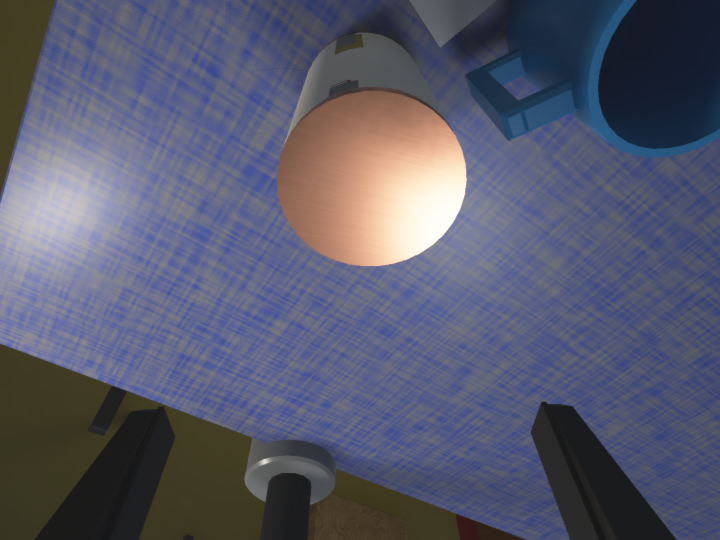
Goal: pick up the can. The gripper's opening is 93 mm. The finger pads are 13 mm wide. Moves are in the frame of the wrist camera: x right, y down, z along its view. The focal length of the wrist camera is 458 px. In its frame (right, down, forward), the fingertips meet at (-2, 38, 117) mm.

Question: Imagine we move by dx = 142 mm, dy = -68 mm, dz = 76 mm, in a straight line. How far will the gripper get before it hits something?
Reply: All the way

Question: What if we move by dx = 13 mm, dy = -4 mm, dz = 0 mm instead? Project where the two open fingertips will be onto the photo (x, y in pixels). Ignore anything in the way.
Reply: (222, 406) and (586, 401)

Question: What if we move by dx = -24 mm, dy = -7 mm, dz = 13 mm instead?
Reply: (104, 381) and (433, 378)

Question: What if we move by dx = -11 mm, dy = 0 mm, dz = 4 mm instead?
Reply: (133, 416) and (486, 412)

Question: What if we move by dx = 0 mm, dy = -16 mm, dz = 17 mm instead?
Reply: (194, 347) and (512, 344)

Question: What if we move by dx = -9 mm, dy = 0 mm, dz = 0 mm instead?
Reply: (133, 421) and (499, 416)

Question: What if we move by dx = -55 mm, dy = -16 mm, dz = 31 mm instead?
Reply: (38, 339) and (329, 336)

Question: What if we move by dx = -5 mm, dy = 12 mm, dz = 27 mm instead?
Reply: (188, 430) and (485, 426)
